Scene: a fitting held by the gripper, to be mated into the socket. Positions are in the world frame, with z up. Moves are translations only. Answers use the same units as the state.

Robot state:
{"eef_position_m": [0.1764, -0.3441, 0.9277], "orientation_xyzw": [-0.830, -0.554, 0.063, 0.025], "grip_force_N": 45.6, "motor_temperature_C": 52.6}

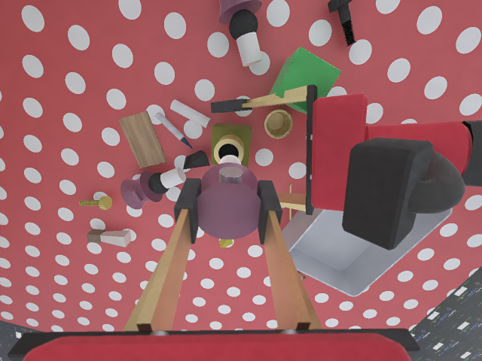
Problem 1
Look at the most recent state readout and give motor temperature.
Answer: 52.6 C
